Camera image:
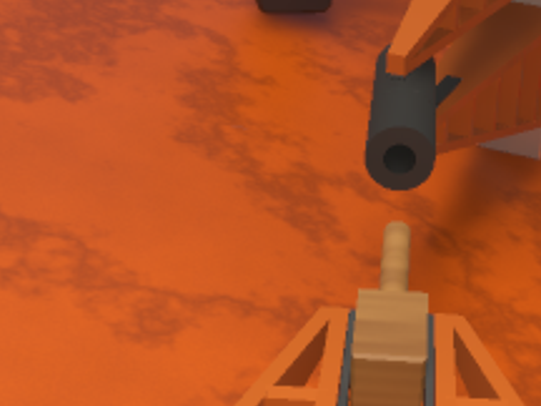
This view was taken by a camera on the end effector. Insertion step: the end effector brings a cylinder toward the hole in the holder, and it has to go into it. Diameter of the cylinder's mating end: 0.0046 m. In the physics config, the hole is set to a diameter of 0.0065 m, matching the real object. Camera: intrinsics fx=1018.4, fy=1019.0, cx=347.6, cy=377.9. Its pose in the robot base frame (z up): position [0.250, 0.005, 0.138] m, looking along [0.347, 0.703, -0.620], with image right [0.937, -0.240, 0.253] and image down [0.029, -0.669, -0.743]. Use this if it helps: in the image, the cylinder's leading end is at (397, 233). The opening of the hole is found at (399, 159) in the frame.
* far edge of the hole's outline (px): (398, 174)
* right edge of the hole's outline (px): (416, 160)
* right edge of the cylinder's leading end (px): (410, 233)
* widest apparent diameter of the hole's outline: 33 px
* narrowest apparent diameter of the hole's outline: 30 px
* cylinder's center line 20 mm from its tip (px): (392, 300)
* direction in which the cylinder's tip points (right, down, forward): [0.07, -0.63, 0.77]
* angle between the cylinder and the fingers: 2°
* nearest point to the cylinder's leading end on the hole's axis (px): (393, 251)
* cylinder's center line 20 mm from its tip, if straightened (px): (392, 300)
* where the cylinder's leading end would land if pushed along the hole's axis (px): (402, 142)
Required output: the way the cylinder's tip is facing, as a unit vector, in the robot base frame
[0.32, 0.95, 0.01]
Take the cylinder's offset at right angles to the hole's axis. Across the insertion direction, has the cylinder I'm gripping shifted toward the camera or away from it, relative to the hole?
It has shifted toward the camera.
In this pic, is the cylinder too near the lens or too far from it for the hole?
Too near
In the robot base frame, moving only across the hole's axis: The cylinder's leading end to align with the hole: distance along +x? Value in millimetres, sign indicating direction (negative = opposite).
0.4
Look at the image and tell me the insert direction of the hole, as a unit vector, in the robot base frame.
[0.32, 0.95, 0.01]
